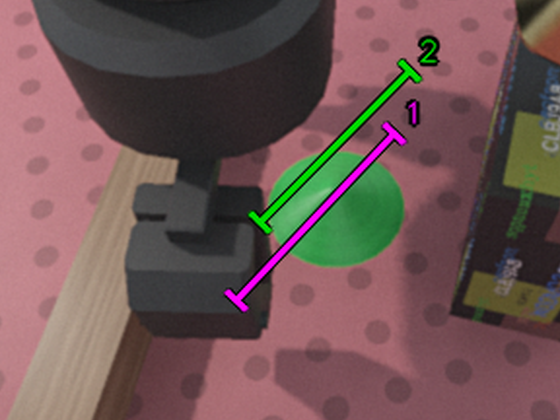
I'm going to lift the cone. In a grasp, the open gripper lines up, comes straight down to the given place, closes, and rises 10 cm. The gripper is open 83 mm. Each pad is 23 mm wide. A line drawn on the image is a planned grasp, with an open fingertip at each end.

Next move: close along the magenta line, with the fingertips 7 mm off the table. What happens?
It slips out of the fingers as they lift.
